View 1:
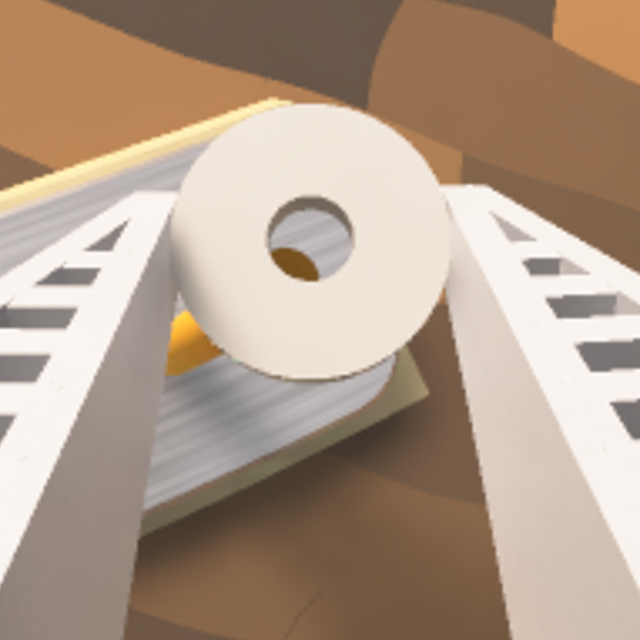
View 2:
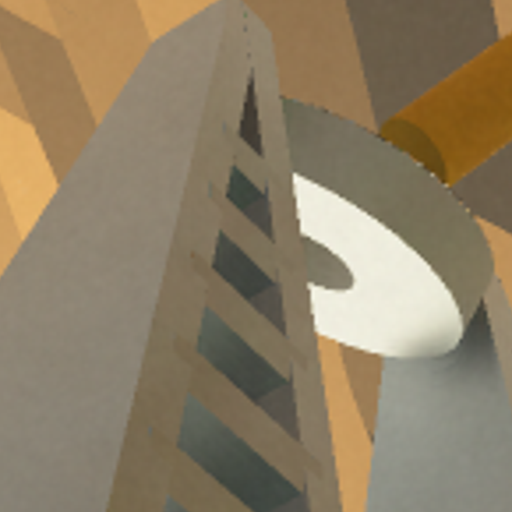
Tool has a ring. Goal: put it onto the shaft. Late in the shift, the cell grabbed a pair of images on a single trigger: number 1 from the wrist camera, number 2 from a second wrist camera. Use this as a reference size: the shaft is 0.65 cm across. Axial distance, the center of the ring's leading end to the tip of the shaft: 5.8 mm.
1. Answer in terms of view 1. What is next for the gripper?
Swing the ring's back end 22° to the right and 4° toward the top of the picture, pivoting on its leading end. Move the ring 1.6 mm toward the bottom of the picture. Then guide it straight on.
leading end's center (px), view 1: (310, 250)
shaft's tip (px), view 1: (288, 281)
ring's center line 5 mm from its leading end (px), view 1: (310, 238)
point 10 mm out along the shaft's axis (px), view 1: (329, 256)
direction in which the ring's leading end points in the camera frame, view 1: [0.04, 0.34, 0.94]
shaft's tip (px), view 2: (412, 158)
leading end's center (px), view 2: (342, 198)
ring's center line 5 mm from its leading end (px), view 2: (309, 255)
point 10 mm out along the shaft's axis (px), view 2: (314, 230)
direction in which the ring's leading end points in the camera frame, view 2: [0.46, -0.80, 0.38]
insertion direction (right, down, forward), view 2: [0.68, -0.52, 0.52]
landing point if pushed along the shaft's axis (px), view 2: (398, 157)
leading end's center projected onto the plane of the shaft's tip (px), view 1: (287, 265)
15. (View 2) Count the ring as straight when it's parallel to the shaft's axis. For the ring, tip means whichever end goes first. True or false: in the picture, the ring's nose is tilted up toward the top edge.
True
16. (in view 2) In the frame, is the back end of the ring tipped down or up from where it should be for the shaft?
down
